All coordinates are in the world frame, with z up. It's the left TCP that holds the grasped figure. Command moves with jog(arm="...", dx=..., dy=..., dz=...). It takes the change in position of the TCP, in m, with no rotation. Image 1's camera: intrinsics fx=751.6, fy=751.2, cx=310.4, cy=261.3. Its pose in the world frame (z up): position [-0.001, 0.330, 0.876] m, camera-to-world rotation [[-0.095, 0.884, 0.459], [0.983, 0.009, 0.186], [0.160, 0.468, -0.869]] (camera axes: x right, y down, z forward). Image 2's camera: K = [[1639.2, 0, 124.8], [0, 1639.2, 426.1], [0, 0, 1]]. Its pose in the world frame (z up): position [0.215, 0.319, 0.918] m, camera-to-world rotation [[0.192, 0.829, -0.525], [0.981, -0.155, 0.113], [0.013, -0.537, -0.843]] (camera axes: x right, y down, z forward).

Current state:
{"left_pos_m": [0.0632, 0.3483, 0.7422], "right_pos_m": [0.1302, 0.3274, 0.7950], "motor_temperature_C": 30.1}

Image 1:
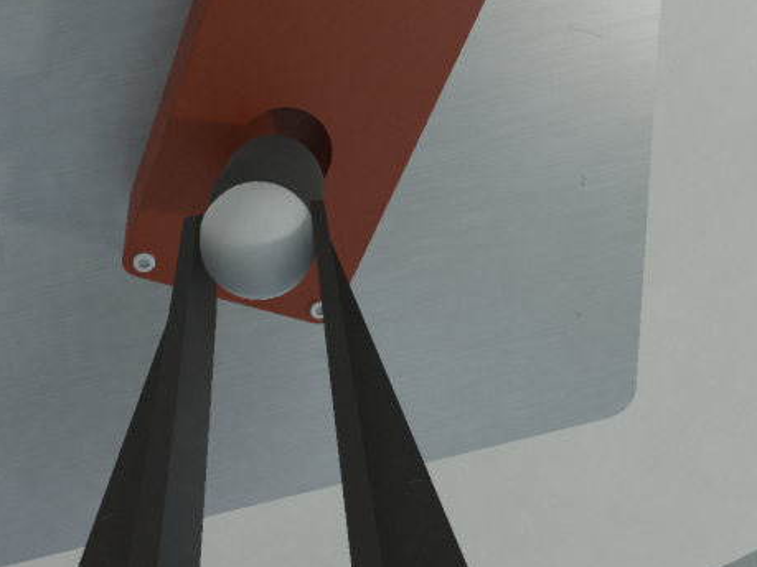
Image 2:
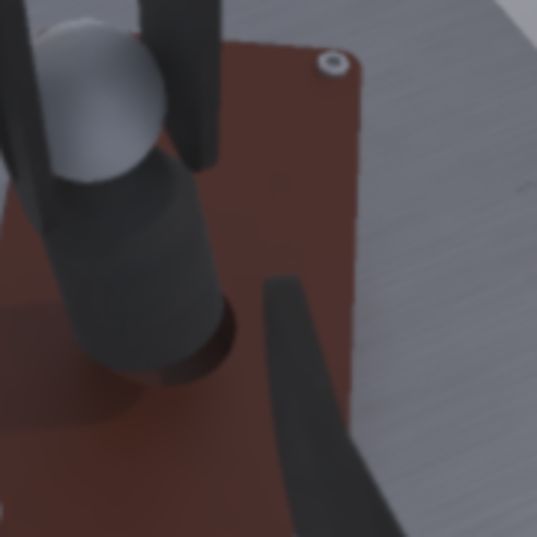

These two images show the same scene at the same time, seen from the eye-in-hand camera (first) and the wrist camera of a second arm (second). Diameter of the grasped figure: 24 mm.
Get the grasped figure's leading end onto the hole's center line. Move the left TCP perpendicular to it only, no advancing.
jog(arm="left", dx=-0.0042, dy=0.0034, dz=0.0000)
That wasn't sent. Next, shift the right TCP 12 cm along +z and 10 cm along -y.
jog(arm="right", dx=0.0000, dy=-0.1000, dz=0.1200)
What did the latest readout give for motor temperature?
30.1 C
